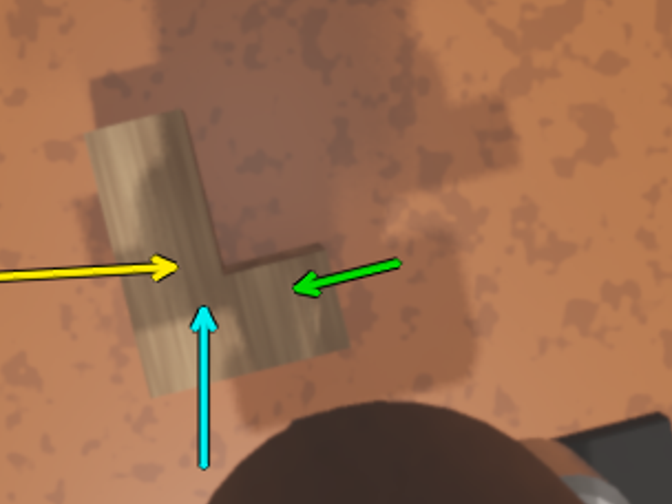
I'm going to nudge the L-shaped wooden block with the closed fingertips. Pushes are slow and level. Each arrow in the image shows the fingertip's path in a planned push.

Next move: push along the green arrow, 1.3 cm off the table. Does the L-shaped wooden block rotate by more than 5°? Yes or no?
Yes
